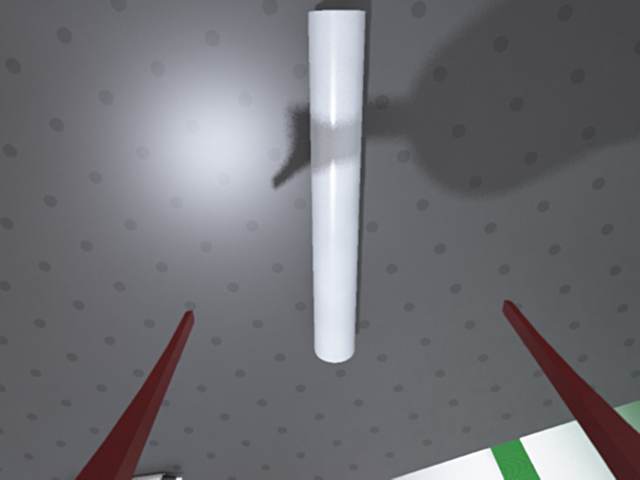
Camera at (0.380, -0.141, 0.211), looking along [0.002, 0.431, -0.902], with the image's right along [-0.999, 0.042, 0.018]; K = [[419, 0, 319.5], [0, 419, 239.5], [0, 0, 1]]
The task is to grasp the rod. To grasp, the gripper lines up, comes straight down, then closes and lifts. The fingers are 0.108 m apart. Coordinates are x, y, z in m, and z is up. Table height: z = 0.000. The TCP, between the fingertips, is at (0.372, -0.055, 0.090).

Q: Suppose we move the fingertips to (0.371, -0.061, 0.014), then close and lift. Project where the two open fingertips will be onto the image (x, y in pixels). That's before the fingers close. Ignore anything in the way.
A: (231, 216) and (445, 210)

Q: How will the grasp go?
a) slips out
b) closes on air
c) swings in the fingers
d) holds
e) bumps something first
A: d
